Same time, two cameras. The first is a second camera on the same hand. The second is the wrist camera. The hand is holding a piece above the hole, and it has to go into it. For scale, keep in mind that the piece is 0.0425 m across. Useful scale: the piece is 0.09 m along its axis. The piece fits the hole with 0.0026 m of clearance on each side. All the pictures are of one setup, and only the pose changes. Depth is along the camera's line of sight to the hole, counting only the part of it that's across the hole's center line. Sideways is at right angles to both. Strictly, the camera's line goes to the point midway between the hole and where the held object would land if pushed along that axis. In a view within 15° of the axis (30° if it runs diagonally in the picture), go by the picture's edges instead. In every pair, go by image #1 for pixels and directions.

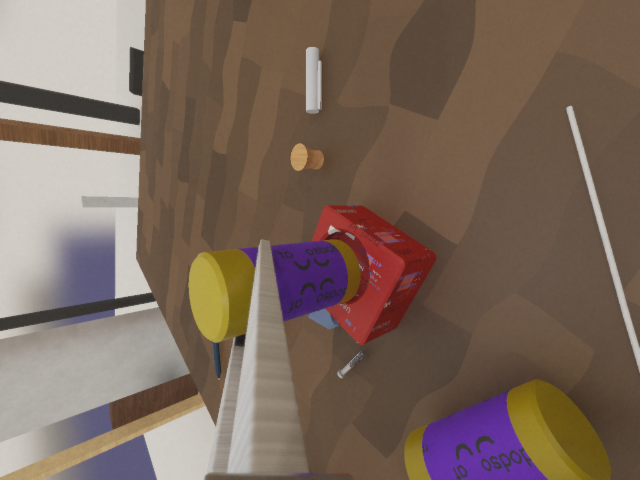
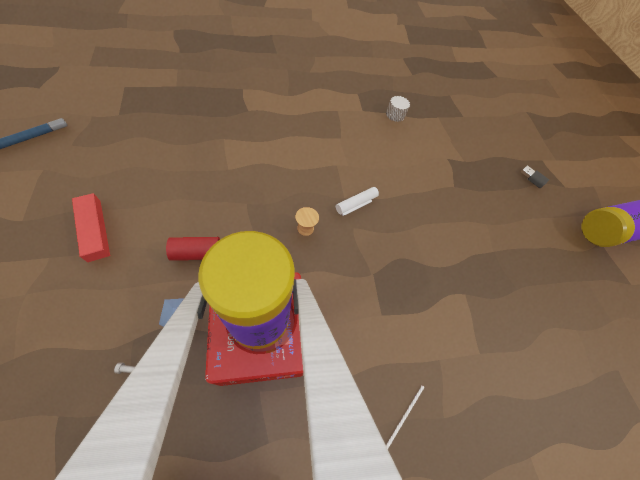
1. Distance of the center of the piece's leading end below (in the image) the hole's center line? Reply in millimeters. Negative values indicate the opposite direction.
+2

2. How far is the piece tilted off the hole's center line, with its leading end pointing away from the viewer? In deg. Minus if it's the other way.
0

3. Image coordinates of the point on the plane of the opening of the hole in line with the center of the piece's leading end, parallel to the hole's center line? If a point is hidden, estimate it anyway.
[340, 270]

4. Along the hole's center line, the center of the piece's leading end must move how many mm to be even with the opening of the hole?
2 mm

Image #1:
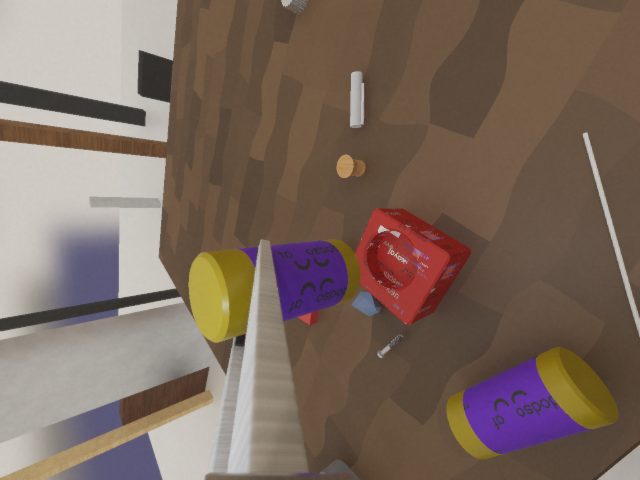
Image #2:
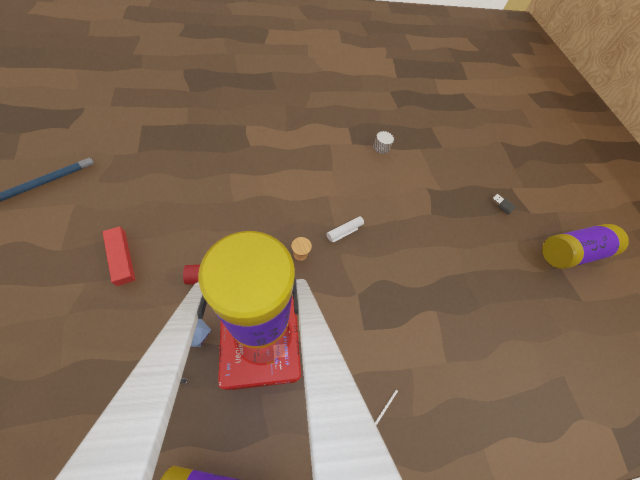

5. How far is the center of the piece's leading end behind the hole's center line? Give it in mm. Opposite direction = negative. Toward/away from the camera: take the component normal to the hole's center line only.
0

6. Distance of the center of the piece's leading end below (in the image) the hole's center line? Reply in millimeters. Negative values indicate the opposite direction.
0

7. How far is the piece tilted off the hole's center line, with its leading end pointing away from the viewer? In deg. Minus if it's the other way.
0

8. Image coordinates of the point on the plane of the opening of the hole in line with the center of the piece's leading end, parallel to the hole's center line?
[388, 260]

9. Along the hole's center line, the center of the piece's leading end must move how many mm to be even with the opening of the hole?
60 mm

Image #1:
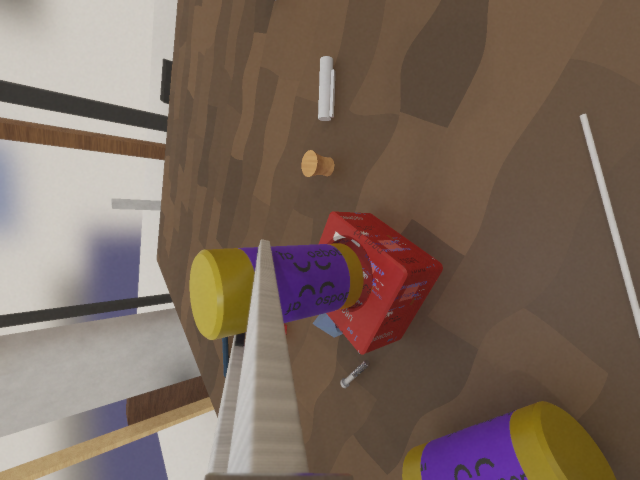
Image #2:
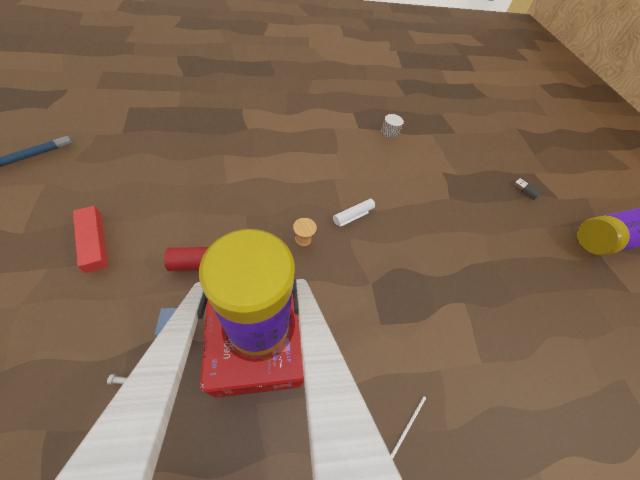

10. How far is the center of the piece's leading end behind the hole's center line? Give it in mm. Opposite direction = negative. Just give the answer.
-1

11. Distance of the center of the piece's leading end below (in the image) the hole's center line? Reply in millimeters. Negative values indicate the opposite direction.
+1

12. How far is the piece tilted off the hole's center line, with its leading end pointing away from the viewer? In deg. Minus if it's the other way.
0

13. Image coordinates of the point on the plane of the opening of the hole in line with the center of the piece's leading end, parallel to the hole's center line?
[344, 274]

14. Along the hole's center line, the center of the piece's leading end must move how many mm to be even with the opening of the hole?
3 mm

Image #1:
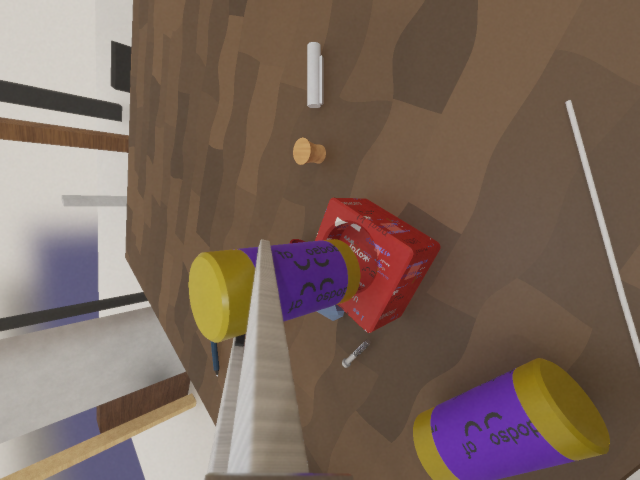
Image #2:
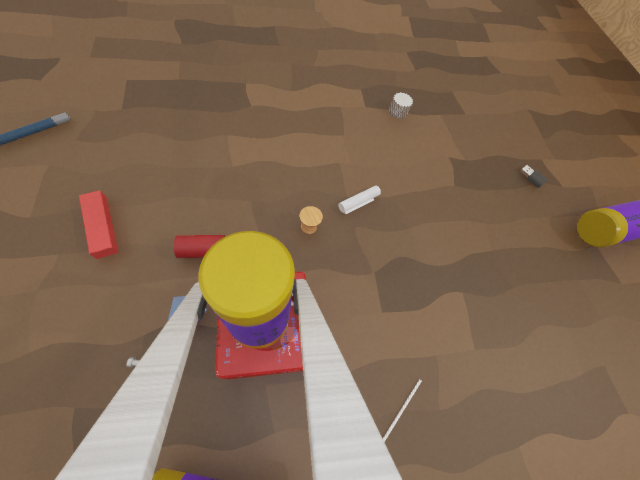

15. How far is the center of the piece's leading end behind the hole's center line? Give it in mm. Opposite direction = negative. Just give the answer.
+2

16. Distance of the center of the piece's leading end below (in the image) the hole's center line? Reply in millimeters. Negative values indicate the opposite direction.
+7

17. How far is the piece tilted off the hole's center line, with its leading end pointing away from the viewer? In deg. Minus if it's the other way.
-2

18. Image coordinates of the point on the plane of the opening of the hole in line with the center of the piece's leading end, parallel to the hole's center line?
[347, 268]

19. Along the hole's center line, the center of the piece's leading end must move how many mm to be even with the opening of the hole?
11 mm

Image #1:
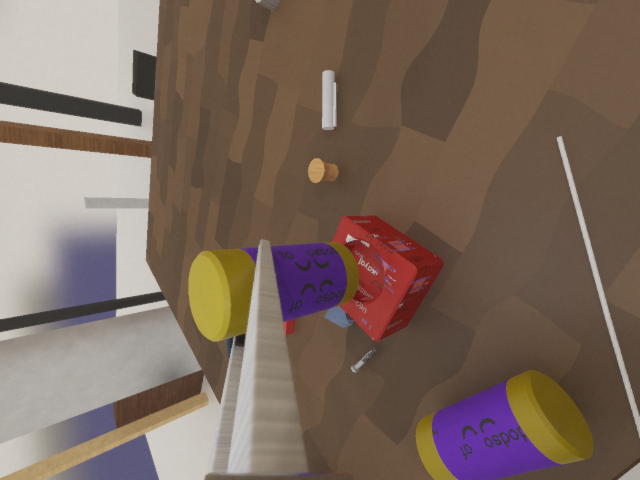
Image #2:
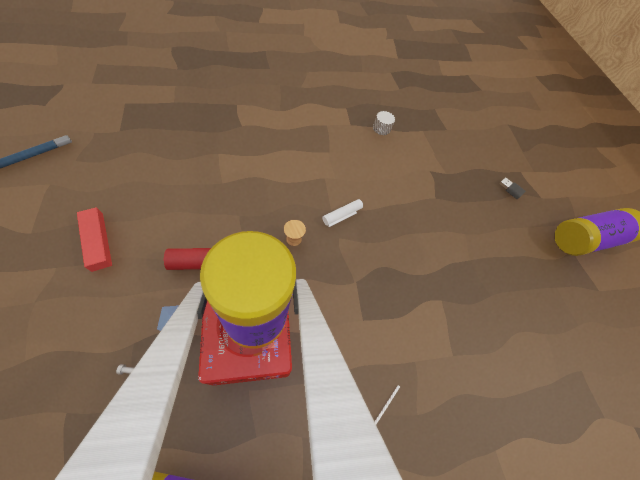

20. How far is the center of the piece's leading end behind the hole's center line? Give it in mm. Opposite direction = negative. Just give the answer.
-7

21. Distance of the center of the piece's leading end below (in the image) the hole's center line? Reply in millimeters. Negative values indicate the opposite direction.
-2

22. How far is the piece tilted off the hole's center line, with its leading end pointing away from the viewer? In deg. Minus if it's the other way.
+2

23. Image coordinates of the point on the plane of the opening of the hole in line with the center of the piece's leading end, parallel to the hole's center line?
[362, 267]

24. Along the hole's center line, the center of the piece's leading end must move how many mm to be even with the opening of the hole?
29 mm

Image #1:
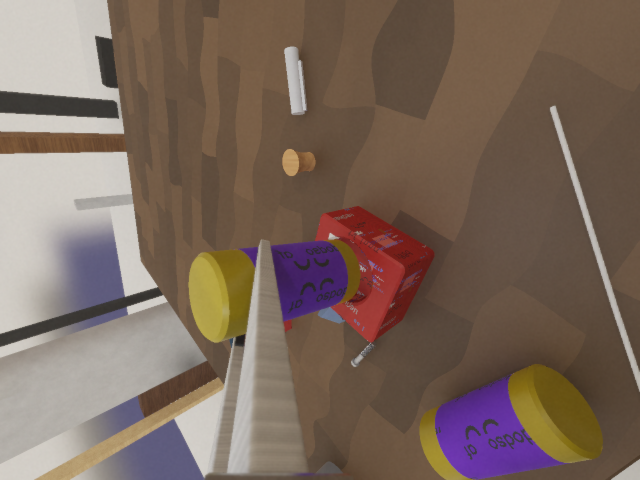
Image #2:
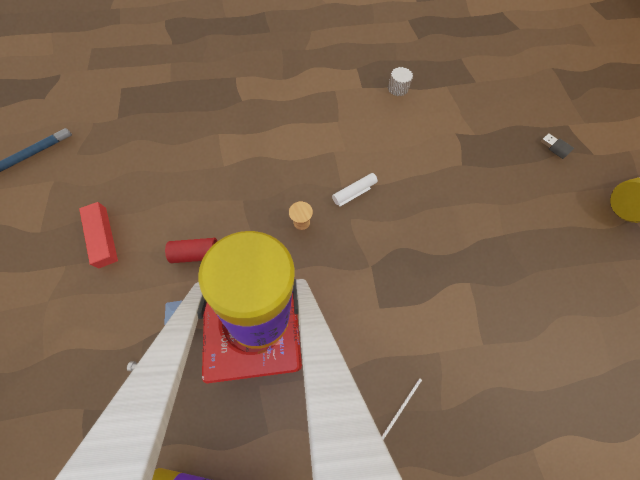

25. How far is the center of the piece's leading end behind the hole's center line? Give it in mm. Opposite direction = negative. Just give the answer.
-6

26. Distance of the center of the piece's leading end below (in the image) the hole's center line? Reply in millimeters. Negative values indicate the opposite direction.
-2

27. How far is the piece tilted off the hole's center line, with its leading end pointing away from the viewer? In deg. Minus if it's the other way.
+3

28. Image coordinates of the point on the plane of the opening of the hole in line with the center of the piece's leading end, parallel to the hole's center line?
[347, 266]

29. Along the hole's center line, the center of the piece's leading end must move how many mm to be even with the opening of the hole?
10 mm
